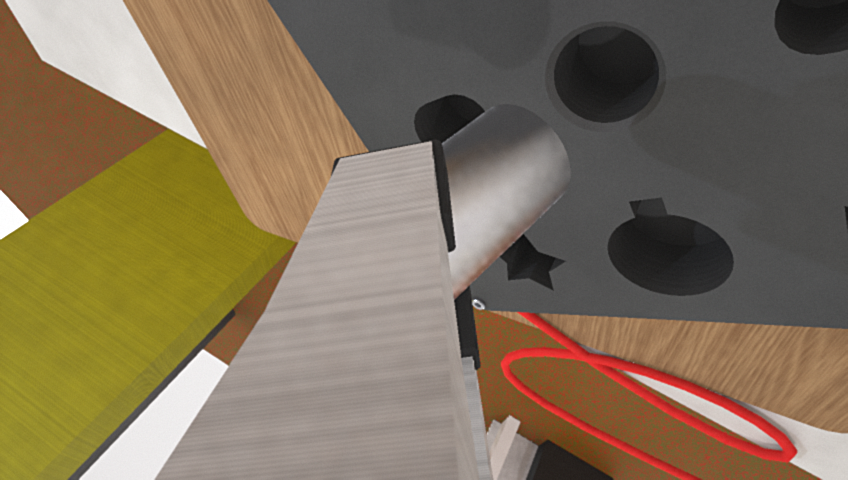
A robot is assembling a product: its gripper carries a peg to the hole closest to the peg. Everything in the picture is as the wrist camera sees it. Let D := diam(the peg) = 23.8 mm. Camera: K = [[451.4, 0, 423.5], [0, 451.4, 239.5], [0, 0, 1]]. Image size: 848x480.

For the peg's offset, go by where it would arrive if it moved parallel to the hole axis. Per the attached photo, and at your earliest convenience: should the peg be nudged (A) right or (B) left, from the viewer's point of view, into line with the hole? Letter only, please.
A

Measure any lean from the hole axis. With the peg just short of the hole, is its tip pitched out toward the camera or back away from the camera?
Out toward the camera

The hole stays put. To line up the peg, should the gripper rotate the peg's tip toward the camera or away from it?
Rotate the tip 8° away from the camera.

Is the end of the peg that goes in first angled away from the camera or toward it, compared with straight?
toward

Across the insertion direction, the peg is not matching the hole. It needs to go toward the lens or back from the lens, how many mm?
Toward the lens, 5 mm.

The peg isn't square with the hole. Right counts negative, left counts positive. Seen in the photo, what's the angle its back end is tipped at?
14°

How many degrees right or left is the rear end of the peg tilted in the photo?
14° left.

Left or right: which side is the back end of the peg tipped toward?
Left
